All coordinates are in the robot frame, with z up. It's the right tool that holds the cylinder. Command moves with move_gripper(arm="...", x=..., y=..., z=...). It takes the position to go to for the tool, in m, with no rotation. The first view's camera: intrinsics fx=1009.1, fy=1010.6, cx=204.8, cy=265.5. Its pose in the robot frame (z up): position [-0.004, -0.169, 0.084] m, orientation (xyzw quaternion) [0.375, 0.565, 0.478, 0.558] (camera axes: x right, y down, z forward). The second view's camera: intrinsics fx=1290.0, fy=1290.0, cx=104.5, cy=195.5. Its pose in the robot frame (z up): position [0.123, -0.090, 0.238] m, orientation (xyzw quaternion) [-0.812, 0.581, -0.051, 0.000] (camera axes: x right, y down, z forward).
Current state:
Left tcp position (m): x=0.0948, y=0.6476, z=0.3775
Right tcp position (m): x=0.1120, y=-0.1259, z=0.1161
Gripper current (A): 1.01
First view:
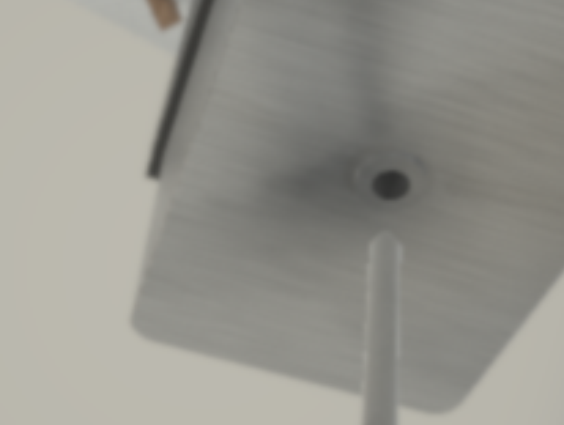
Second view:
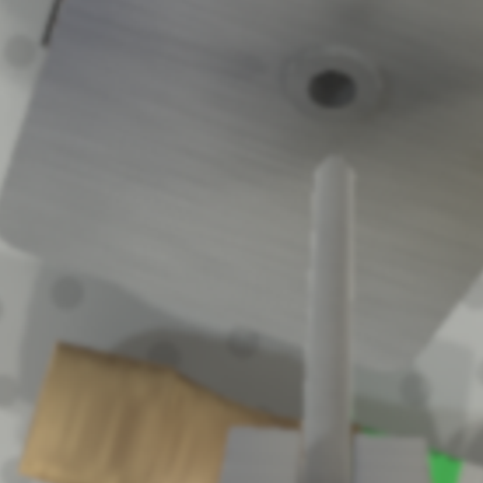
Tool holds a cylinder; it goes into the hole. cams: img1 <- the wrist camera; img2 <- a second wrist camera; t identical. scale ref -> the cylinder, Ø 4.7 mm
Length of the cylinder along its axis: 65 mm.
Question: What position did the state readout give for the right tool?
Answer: x=0.1120, y=-0.1259, z=0.1161
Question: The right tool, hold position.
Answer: move_gripper(arm="right", x=0.1120, y=-0.1259, z=0.1161)
